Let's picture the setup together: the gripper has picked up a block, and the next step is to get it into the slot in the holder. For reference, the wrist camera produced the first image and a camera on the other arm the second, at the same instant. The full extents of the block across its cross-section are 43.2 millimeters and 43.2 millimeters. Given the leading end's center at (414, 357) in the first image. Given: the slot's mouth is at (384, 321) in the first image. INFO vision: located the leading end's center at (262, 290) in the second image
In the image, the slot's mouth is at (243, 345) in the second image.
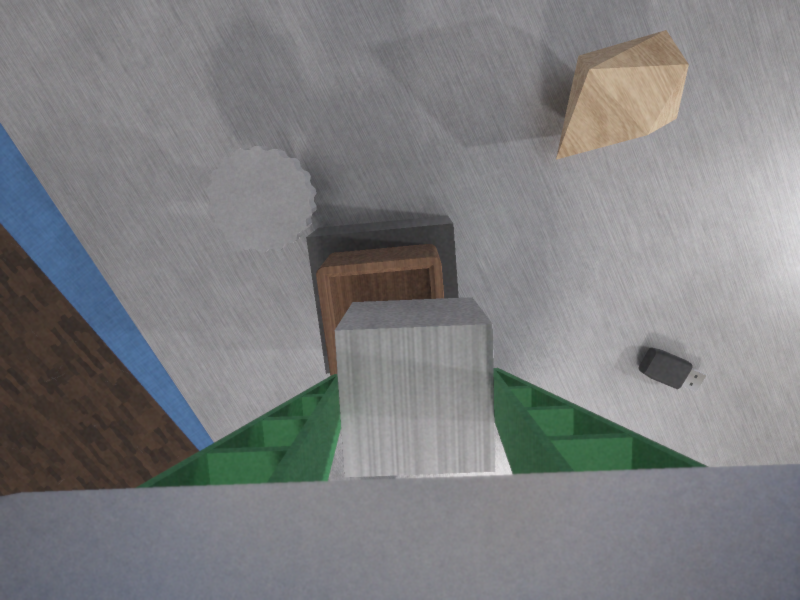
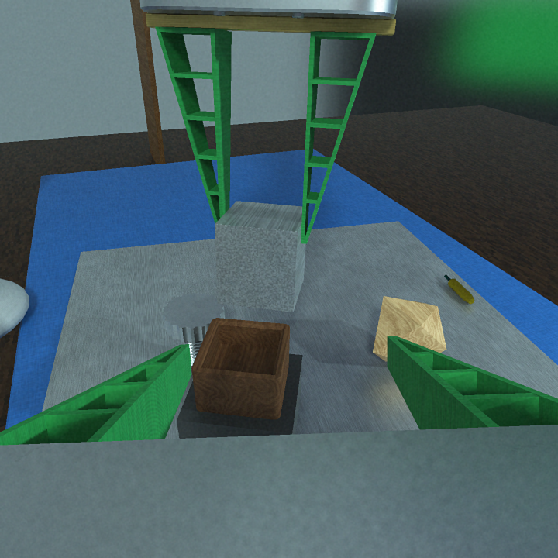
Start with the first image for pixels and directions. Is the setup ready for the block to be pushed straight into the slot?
No. Tilt the block's rear end 5.8° further from the camera, pivoting on its leading end. Roll it 2.9° anticlockwise, as seen from its rear end. Move the block 13.1 mm to the left and 0.9 mm further from the camera. Then slide it straight in.
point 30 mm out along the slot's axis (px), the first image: (380, 344)
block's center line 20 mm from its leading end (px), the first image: (415, 373)
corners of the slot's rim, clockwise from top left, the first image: (328, 278), (429, 268), (437, 363), (341, 371)
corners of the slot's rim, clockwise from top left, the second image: (218, 322), (281, 328), (272, 372), (201, 365)
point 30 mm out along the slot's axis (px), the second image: (242, 308)
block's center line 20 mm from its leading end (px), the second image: (263, 259)
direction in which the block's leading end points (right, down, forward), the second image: [-0.03, 0.90, 0.44]
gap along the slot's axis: 44.9 mm
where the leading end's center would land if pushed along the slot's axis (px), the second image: (263, 348)
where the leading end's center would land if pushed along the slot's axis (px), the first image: (413, 321)
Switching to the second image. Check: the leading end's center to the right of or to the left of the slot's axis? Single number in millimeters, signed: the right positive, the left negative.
12.7
